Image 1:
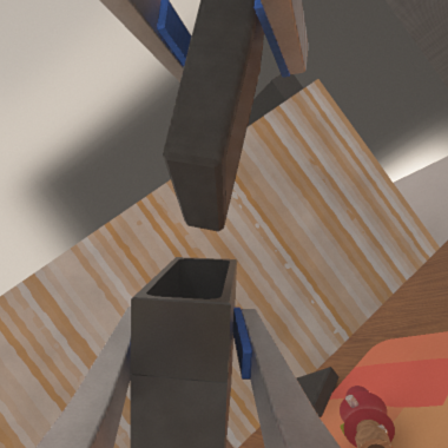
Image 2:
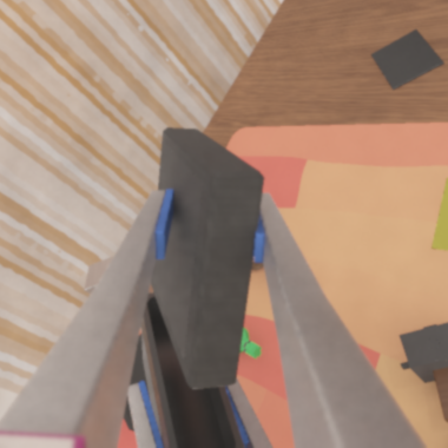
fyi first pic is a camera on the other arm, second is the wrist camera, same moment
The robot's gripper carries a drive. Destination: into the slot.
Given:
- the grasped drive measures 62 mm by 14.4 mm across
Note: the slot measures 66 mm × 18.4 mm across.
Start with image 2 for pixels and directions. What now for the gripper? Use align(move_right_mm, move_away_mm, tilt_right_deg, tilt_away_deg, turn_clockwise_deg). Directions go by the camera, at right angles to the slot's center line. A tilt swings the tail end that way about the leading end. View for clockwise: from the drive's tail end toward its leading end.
align(0.3, -0.8, -4, -21, 0)
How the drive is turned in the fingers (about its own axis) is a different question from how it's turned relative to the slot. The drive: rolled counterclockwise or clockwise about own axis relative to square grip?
counterclockwise
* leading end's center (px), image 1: (198, 203)
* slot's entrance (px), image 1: (195, 274)
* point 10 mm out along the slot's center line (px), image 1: (196, 241)
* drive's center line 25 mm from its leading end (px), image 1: (216, 124)
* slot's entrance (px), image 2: (185, 364)
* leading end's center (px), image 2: (185, 326)
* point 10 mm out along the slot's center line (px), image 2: (186, 348)
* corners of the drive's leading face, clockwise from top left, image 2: (153, 284), (181, 283), (231, 385), (192, 389)
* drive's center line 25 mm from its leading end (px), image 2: (192, 259)
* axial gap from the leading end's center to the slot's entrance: 21 mm
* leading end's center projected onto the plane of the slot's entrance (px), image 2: (184, 362)
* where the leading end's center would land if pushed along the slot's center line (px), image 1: (195, 273)
